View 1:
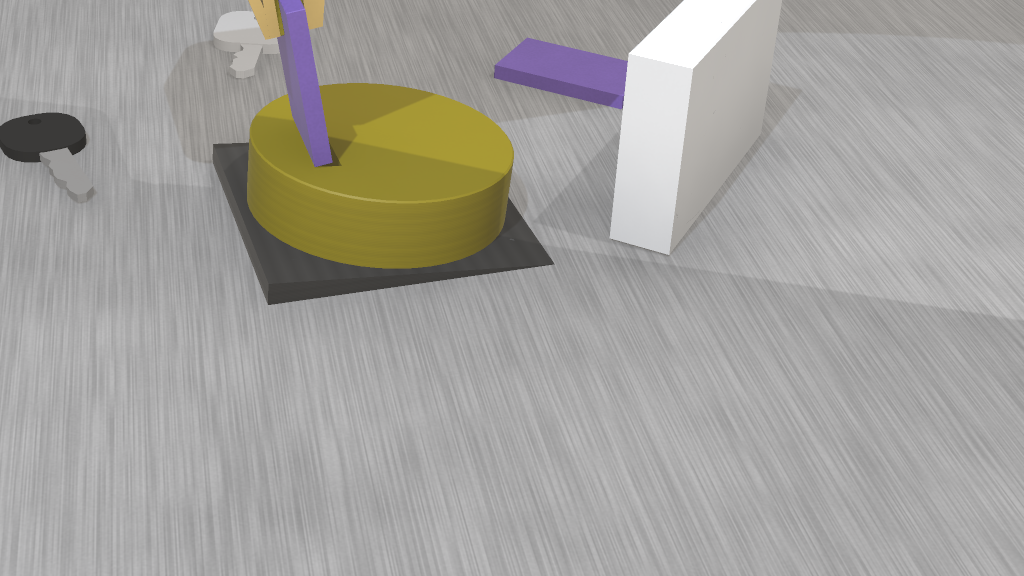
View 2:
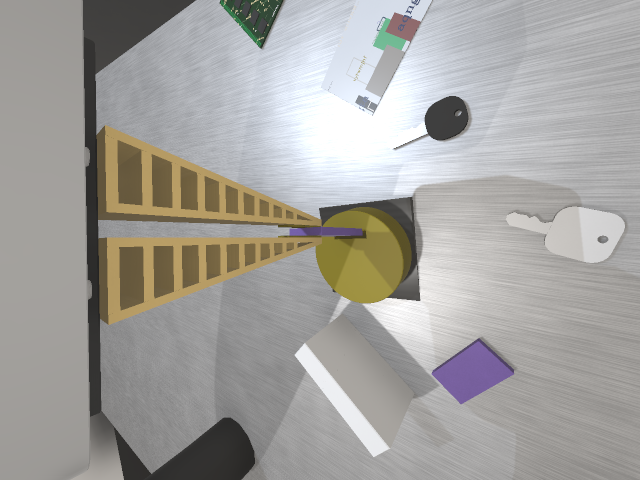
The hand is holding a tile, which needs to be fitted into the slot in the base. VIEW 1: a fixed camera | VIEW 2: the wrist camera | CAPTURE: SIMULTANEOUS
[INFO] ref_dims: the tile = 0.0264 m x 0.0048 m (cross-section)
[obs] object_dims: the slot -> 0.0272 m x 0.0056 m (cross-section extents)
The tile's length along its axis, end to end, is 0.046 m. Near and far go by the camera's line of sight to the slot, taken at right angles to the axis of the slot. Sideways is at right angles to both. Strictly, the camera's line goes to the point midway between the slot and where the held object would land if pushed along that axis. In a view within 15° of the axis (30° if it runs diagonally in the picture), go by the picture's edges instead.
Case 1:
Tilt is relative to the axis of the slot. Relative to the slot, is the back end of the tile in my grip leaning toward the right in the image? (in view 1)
No
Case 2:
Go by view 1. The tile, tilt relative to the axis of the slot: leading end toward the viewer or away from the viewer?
away
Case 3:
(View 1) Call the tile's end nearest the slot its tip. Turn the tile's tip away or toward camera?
toward
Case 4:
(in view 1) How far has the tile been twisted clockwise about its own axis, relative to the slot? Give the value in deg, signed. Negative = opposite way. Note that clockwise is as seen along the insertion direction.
0.0
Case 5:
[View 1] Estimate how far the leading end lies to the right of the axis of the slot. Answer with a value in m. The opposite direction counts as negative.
-0.0020
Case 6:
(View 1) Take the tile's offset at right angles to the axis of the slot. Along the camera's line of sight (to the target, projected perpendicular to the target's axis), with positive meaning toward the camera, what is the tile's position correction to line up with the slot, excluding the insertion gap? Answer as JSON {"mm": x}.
{"mm": -1.6}
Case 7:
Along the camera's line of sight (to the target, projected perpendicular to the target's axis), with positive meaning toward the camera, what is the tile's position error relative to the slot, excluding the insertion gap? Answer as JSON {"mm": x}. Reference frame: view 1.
{"mm": 1.6}
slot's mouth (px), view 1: (319, 143)
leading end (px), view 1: (312, 139)
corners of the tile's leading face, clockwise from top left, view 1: (292, 116), (309, 112), (332, 163), (314, 167)
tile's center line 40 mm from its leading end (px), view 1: (287, 8)
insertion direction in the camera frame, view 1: [-0.13, 0.85, 0.51]
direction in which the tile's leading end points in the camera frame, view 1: [0.07, 0.77, 0.64]
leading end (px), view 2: (346, 232)
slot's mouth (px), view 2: (349, 235)
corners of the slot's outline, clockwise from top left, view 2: (333, 232), (365, 230), (366, 238), (334, 239)
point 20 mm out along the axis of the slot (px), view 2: (335, 241)
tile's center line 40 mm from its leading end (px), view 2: (310, 231)
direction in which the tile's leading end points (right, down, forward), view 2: [0.64, -0.01, 0.77]
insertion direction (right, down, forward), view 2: [0.56, -0.25, 0.79]
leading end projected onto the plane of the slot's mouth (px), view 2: (347, 232)
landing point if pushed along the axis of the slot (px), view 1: (311, 144)
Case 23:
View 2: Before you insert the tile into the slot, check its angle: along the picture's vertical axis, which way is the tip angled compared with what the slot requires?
Down
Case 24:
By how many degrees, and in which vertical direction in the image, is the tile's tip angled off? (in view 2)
14.4° down
